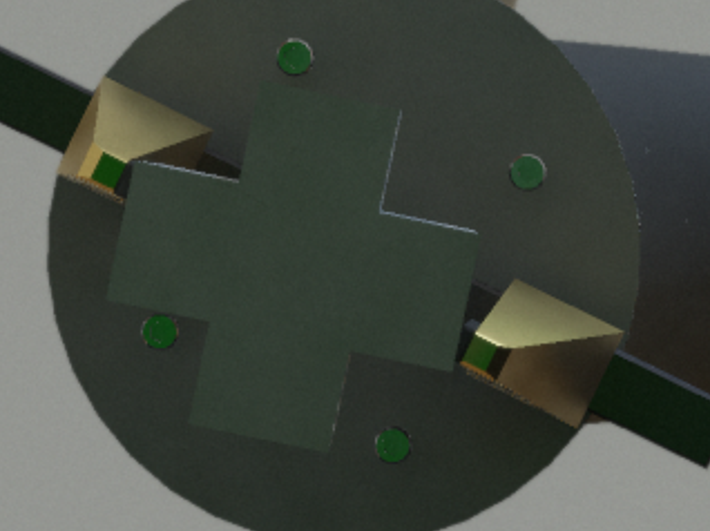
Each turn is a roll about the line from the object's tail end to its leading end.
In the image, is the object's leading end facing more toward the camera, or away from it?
toward

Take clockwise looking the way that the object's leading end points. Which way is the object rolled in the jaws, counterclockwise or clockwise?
clockwise

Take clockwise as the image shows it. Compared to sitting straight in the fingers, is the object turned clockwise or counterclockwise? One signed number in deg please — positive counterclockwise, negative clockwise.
14

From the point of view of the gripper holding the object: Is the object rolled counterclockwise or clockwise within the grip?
clockwise
